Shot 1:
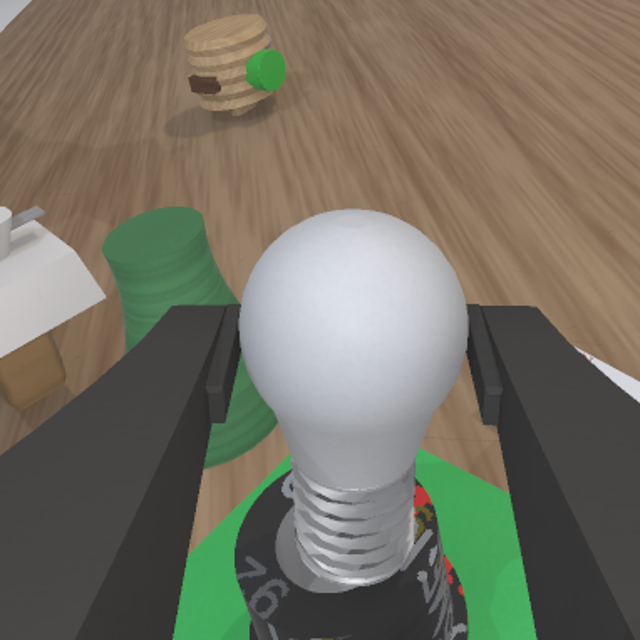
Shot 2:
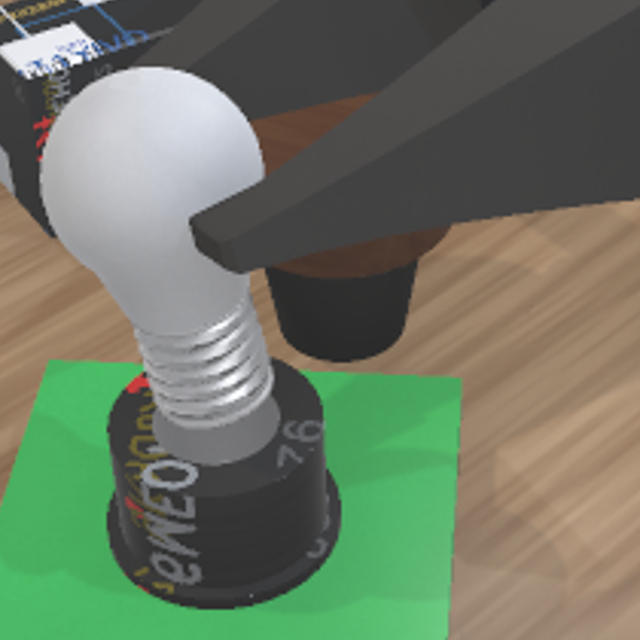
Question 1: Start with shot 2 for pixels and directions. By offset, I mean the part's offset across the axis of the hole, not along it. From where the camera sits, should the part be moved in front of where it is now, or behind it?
in front
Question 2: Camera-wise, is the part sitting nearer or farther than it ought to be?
farther
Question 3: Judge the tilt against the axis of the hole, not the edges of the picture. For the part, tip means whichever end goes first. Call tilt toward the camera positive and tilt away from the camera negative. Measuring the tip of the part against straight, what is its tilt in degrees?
+6.3°
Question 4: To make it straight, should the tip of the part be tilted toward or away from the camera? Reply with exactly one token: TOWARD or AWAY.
AWAY
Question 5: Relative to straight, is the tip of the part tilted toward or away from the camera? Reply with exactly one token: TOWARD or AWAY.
TOWARD
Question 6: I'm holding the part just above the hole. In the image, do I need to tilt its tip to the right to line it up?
No
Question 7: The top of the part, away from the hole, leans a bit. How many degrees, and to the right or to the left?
8.9° to the left
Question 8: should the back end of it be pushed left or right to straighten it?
right
